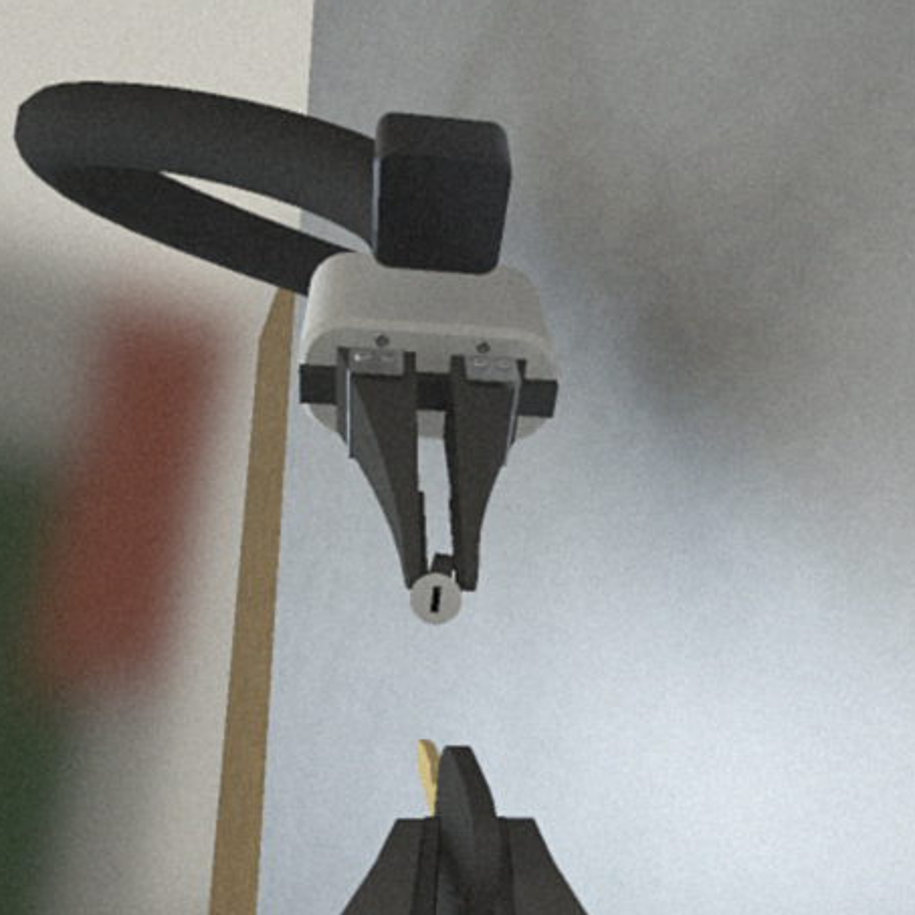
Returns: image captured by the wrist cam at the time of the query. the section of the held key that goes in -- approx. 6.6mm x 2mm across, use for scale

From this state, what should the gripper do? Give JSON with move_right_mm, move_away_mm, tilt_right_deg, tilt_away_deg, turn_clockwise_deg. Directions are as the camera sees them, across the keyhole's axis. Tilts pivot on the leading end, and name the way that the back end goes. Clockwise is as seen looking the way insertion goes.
{"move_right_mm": -3.3, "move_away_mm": -7.7, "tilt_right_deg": -12, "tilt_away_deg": 1, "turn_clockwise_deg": 2}
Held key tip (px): (423, 745)
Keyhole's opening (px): (435, 599)
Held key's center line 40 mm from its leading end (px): (468, 887)
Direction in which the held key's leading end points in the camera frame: [-0.19, -0.25, 0.95]
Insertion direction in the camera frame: [0.01, -0.22, 0.97]
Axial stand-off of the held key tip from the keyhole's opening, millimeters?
Can't tell exactly from nearly end-on: about 50 to 71 mm. A look from the side would help.
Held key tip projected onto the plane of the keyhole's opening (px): (443, 632)
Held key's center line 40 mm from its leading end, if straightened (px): (398, 882)
